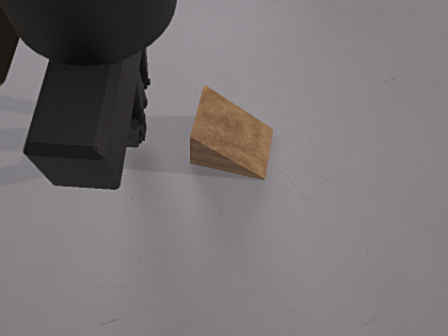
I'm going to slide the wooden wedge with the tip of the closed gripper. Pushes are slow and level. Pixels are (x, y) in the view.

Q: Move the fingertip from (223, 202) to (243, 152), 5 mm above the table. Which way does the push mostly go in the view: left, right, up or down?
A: up

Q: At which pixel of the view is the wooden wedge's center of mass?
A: (223, 135)

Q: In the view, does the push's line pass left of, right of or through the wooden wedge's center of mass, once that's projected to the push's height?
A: Right of it

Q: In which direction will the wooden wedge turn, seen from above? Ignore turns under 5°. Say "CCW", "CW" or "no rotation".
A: CCW
